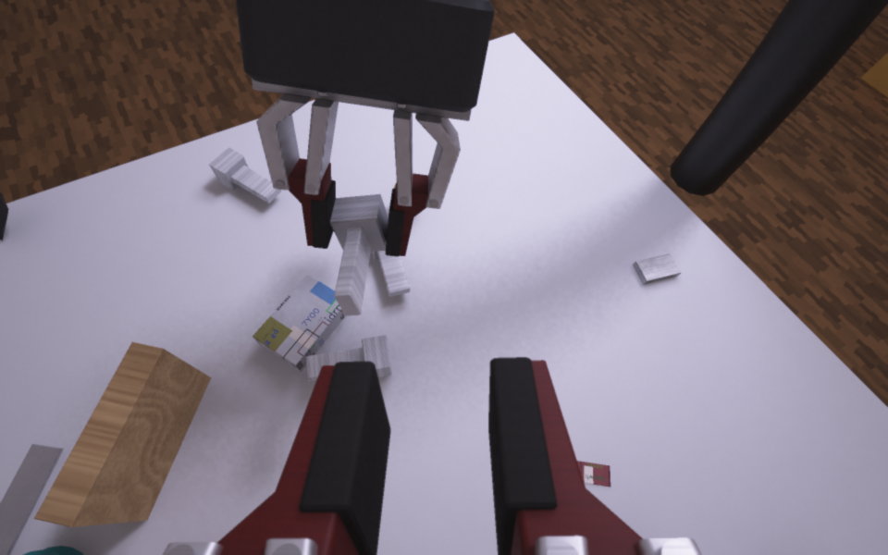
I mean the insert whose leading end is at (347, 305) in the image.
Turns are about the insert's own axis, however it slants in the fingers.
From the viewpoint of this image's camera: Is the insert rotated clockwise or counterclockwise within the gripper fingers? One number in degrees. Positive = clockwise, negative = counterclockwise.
-16.5
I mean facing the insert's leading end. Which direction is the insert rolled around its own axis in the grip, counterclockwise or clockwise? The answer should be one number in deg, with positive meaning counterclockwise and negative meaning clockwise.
16.5
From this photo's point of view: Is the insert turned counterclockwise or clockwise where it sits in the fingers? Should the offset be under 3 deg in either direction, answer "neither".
counterclockwise
